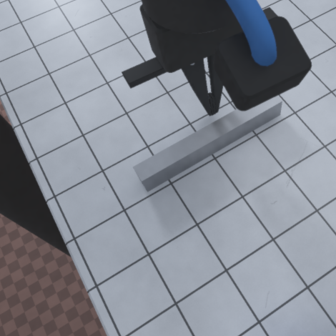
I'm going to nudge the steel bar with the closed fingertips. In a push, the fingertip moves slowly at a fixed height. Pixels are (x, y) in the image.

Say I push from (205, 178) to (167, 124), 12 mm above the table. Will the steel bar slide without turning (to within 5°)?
No
